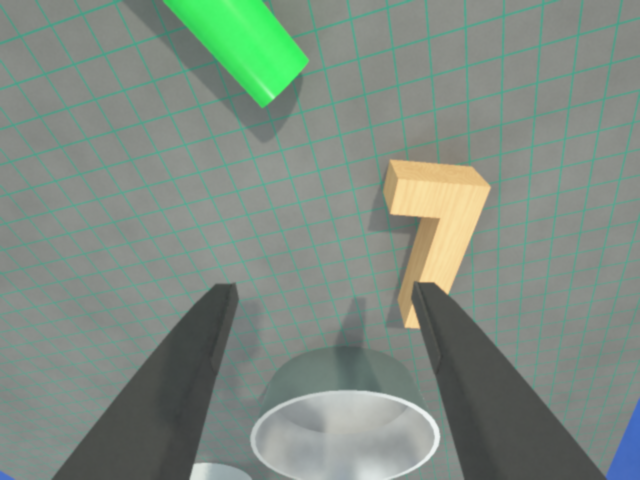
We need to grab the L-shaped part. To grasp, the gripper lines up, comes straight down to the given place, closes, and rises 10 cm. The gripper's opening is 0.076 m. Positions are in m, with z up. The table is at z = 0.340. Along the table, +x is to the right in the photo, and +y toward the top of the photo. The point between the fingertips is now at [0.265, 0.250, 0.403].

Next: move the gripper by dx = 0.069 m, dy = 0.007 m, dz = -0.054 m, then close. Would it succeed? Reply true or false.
true

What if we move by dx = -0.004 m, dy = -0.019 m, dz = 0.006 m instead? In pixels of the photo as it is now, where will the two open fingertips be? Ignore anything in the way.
[232, 330] and [400, 329]

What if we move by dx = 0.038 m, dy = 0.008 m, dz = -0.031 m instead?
[323, 236] and [477, 235]
